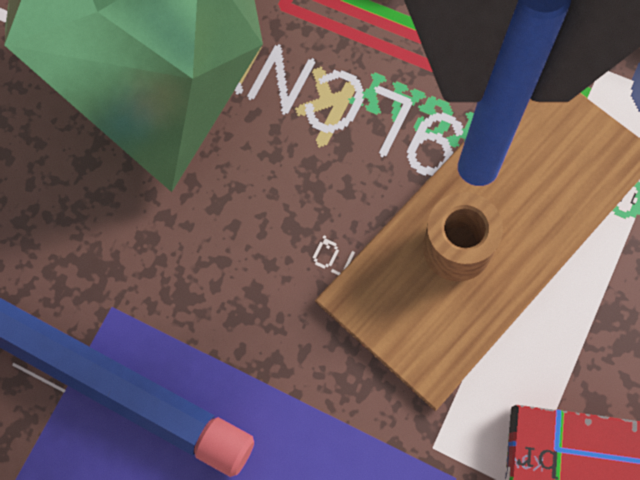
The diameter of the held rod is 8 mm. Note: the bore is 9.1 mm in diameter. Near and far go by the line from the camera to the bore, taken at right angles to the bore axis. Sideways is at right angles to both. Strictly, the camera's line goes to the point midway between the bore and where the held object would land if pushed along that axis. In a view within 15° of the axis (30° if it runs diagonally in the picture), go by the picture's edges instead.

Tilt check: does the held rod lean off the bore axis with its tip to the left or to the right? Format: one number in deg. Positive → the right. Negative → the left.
0
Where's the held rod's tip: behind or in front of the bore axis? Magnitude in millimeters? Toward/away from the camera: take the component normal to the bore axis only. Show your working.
Tip at [477, 169], bore at [465, 227]
Gap along the axis ≈ 22.0 mm
Pushed straight in, it lands at [465, 204]
Its miss has a component of 21.5 px away from the viewer
Scale that way ≈ 4.34 px/mm
Offset = 21.5 / 4.34 = 5.0 mm
Final answer: 5.0 mm behind
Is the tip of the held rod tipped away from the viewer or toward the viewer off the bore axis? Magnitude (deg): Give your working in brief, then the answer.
Tip at [477, 169]
30 mm back along its center line: [510, 80]
If it were straight, that would be at [500, 103]
The difference has a component of 25.2 px away from the viewer
At about 5.71 px/mm, that's 25.2 / 5.71 = 4.4 mm
Its upper end leans asin(4.4 / 30) = 8° that way, so its tip points toward the viewer
Final answer: 8 deg toward
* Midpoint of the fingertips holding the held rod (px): [503, 81]
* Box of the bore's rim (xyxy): [444, 207, 486, 247]
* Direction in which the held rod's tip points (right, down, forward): [0.00, 0.40, 0.92]
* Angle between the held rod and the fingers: 0 deg
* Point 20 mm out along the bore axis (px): [476, 198]
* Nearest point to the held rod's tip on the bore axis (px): [477, 195]
